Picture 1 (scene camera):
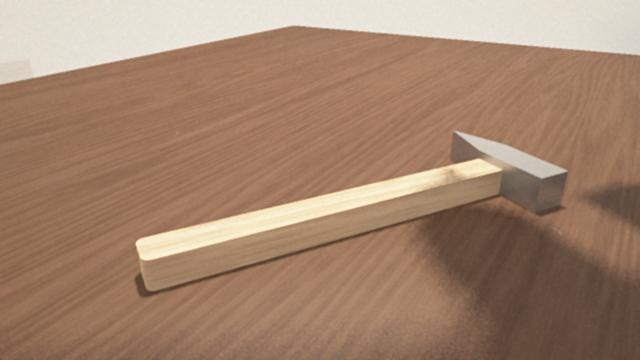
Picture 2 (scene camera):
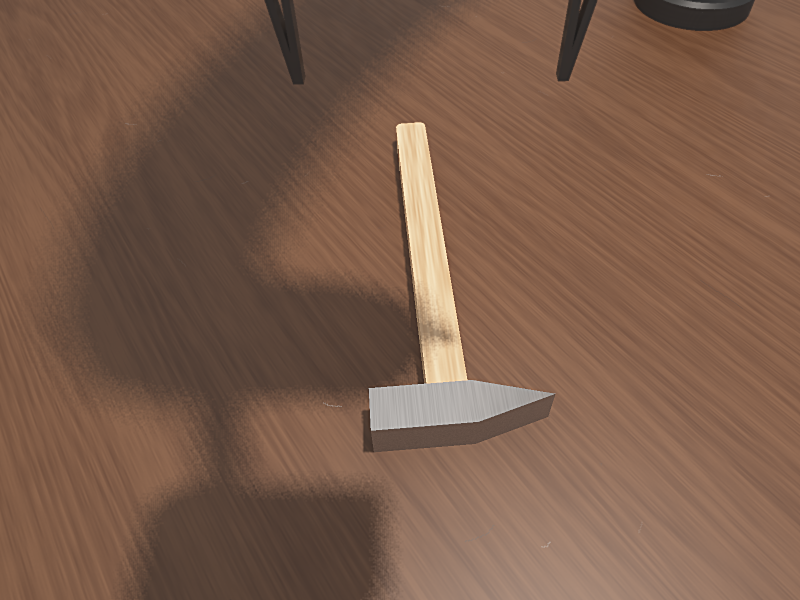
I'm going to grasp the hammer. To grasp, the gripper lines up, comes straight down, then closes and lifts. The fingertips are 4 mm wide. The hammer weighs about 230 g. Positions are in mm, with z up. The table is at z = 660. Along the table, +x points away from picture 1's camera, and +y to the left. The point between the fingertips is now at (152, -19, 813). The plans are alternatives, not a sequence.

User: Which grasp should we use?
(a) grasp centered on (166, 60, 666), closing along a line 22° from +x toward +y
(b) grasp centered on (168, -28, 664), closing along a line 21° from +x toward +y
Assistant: (b)

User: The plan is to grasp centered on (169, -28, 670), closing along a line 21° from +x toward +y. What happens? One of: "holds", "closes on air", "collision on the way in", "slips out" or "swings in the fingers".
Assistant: holds

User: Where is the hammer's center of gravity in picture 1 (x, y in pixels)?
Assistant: (486, 175)

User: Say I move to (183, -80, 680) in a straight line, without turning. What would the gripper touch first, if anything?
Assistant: Nothing

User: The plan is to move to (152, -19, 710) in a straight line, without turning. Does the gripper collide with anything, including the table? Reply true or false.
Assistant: false

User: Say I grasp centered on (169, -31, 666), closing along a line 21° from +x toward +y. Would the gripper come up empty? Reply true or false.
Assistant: false

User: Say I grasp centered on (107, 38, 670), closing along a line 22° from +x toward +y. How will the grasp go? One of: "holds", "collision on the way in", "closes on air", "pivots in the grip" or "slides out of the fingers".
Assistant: pivots in the grip

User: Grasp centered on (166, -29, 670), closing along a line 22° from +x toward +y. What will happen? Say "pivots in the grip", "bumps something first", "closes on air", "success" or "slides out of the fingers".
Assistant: success

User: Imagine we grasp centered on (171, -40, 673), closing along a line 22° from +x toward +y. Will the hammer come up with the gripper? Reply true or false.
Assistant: false

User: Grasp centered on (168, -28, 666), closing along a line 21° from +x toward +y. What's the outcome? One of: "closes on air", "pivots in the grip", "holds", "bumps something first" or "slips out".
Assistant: holds

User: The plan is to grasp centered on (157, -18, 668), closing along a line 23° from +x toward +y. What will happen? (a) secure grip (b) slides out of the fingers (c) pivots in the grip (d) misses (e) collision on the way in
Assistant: a
